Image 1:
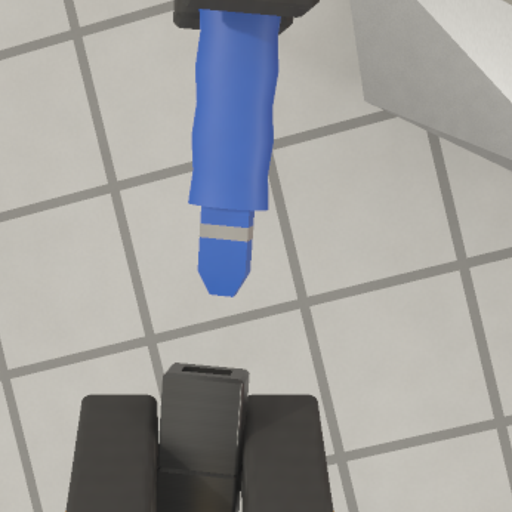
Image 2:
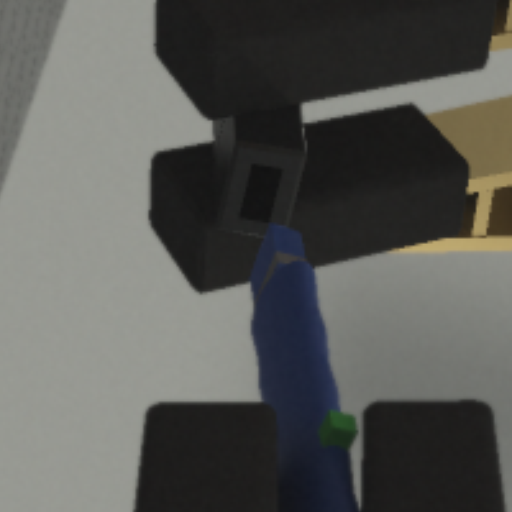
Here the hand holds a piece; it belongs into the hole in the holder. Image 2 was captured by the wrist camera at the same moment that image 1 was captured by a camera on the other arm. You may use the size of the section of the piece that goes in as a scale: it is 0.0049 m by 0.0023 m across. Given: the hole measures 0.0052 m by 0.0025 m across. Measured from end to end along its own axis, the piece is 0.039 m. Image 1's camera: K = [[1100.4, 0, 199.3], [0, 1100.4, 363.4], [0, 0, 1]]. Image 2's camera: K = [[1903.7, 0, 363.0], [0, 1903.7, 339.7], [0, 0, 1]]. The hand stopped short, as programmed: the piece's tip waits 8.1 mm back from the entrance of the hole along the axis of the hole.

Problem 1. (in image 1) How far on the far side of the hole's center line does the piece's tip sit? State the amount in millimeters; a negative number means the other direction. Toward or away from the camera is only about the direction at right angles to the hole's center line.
-1
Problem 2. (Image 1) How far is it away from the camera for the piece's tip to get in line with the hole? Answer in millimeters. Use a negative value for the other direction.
+1
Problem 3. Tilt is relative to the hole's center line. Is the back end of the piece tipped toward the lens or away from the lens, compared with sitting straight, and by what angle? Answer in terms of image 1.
Toward the lens, 3°
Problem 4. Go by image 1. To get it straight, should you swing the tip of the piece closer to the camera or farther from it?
closer
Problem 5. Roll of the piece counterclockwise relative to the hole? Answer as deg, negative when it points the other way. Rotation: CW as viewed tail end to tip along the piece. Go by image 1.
-8
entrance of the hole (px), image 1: x=207, y=370
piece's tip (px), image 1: x=222, y=294
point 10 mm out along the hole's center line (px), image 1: x=213, y=275
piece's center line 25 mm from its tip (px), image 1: x=238, y=40
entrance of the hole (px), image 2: x=260, y=193
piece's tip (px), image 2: x=272, y=237
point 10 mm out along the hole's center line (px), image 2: x=265, y=262
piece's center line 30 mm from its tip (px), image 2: x=315, y=497
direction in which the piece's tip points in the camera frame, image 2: [-0.13, -0.59, 0.80]
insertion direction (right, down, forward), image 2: [-0.08, -0.58, 0.81]
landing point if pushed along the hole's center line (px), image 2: x=268, y=182
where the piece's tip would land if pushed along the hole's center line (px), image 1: x=217, y=372
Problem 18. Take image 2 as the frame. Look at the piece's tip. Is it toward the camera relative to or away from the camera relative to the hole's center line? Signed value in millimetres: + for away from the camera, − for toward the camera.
-1
